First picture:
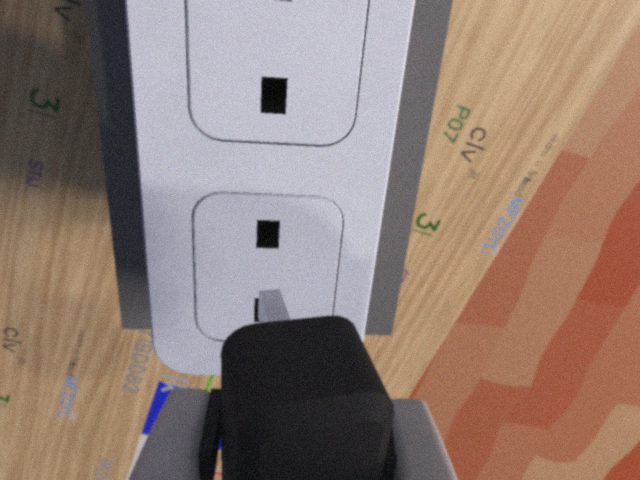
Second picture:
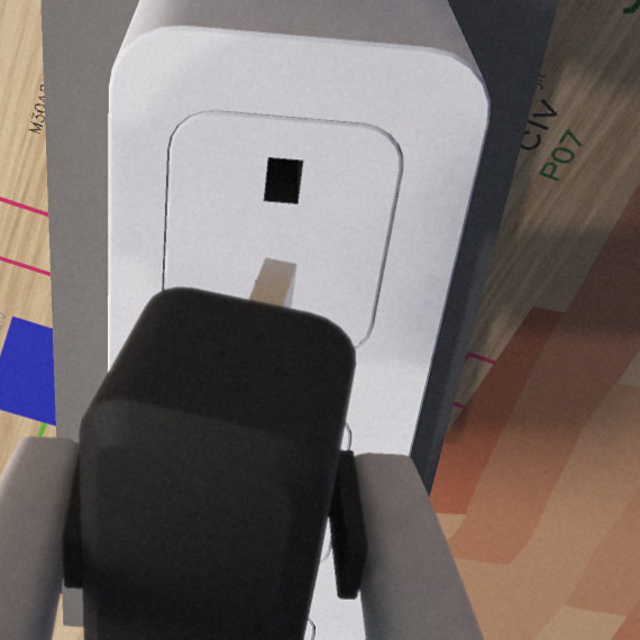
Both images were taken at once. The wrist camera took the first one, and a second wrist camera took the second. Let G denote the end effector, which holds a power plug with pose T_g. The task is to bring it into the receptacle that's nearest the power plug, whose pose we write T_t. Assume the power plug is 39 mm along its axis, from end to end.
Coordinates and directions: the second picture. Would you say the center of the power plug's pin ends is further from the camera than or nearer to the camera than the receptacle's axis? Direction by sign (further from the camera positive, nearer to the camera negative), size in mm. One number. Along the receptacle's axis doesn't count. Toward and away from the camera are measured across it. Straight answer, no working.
-0.2
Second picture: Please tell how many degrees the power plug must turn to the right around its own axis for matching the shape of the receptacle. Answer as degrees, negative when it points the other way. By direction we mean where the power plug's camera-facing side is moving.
0
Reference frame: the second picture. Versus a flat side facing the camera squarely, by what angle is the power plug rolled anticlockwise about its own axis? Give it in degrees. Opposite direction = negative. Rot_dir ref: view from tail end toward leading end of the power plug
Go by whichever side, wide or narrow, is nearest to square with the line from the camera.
9
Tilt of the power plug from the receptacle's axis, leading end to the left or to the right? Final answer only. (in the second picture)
Right
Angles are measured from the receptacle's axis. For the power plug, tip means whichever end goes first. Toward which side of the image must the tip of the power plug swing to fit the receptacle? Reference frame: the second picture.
Left
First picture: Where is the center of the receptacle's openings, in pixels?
[266, 273]
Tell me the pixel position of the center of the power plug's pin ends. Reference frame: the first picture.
[266, 344]
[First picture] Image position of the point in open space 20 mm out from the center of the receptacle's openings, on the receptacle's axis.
[264, 327]
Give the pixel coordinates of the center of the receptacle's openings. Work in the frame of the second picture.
[276, 243]
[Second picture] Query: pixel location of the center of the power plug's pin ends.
[271, 347]
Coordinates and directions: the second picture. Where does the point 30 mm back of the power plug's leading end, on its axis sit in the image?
[209, 526]
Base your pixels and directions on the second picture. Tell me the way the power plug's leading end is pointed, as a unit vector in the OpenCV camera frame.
[0.23, -0.49, 0.84]
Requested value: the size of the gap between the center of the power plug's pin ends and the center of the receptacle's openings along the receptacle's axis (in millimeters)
25.2 mm
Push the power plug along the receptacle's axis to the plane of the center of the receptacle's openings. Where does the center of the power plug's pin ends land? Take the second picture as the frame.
[273, 241]
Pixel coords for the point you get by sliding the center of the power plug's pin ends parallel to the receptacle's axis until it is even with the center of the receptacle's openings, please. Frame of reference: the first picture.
[268, 274]
